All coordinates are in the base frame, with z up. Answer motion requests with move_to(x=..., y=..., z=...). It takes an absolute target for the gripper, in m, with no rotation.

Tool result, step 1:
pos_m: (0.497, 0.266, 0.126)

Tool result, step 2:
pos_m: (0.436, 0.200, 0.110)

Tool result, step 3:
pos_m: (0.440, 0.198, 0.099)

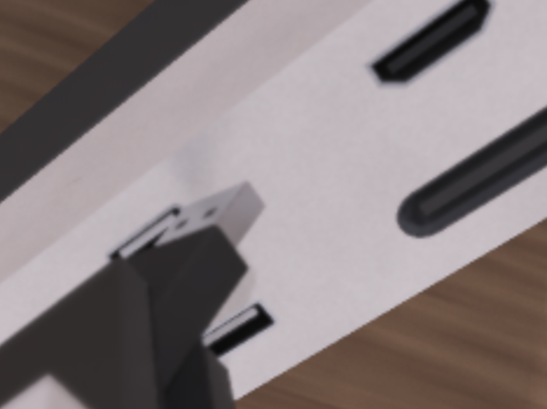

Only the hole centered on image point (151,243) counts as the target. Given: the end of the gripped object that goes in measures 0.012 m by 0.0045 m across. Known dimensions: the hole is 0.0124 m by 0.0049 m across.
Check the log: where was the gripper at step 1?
(0.497, 0.266, 0.126)

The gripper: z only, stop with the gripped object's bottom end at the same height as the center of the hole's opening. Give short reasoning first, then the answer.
Now at (0.440, 0.198, 0.099)
Move by (0.000, 0.000, -0.005)
x: 0.440 + 0.000 = 0.440
y: 0.198 + 0.000 = 0.198
z: 0.099 - 0.005 = 0.094
Answer: move_to(x=0.440, y=0.198, z=0.094)
